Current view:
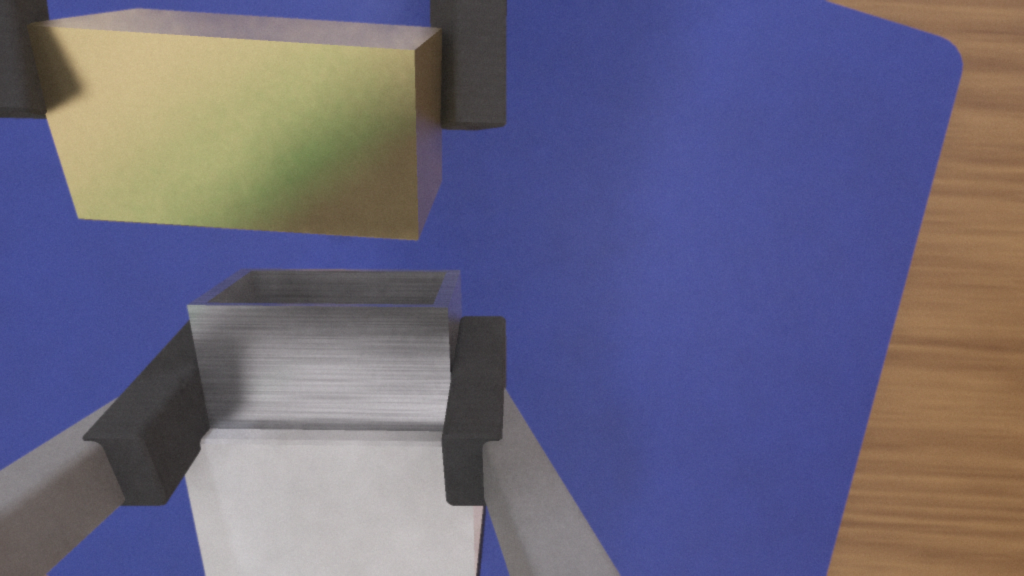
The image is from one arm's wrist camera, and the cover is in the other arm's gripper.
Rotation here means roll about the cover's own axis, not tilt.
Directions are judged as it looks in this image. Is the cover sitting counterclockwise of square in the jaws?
no
